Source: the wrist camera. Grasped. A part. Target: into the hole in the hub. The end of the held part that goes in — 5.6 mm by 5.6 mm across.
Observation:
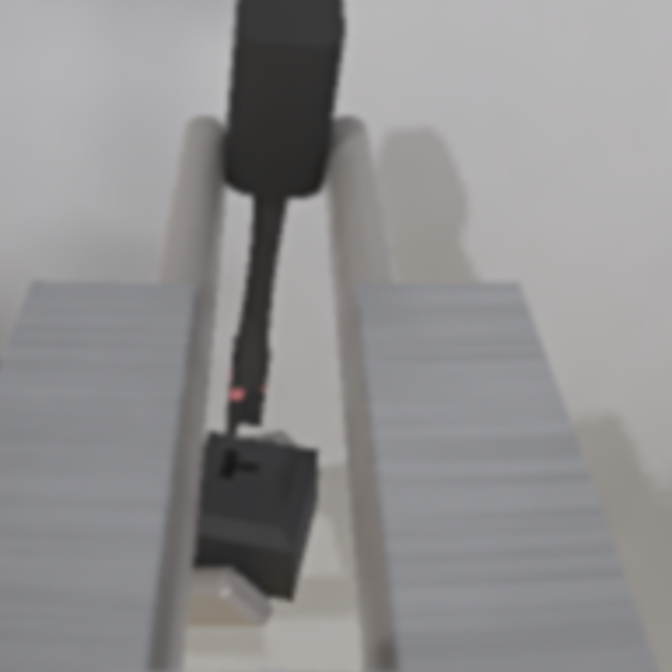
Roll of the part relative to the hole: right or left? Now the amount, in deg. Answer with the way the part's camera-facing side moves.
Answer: Can't tell exactly from this view: somewhere between 6 degrees left and 23 degrees right. A closer look or another angle would help.
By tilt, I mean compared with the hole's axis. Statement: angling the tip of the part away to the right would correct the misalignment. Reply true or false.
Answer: true
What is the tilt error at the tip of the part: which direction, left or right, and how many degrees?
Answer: Left, 6°
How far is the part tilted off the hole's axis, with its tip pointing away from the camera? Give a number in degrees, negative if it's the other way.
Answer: -3
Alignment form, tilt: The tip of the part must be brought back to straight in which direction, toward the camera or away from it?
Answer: The tip must be brought back 3° away from the camera.
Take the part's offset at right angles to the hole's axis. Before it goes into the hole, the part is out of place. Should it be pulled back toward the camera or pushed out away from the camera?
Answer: Pulled back
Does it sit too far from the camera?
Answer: Yes.
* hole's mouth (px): [240, 464]
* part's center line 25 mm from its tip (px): [256, 312]
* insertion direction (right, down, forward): [0.03, 0.81, 0.59]
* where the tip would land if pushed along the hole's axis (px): [245, 450]
